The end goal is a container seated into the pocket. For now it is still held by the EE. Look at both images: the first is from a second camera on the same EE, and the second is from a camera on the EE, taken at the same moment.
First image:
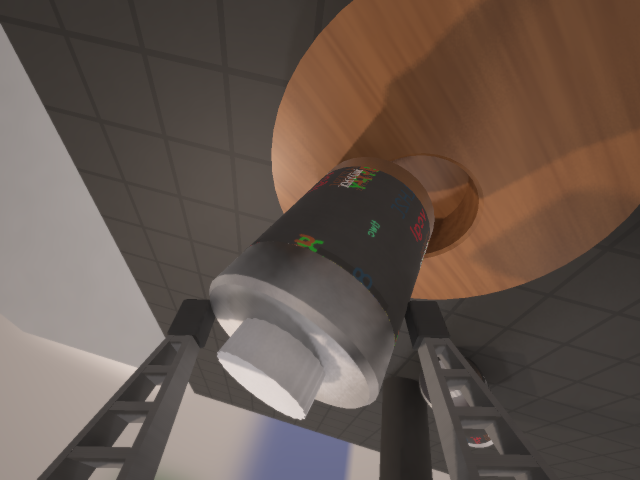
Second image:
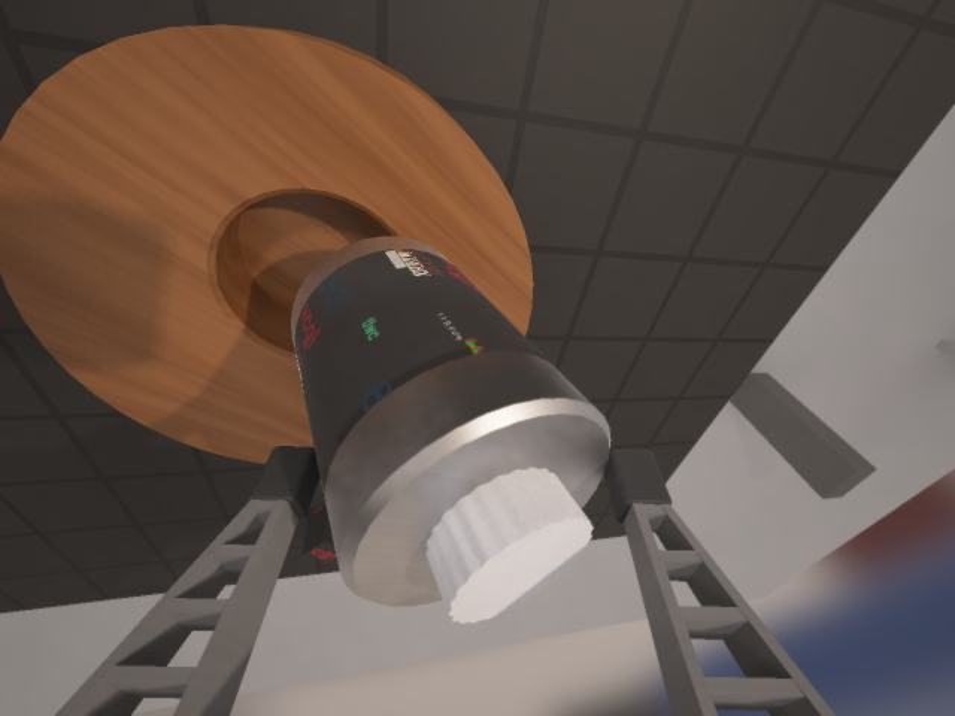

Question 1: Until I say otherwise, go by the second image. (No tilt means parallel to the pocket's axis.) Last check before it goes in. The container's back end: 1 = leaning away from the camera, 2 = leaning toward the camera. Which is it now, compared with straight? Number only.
2
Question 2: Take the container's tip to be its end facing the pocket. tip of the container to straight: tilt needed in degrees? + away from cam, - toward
-5°
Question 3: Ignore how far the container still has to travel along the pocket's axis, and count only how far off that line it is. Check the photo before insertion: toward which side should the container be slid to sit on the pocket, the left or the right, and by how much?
The left, 24.2 mm
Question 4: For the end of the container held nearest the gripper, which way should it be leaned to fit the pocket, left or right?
left
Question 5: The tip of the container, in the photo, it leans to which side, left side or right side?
left
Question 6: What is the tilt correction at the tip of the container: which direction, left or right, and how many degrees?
Right, 14°
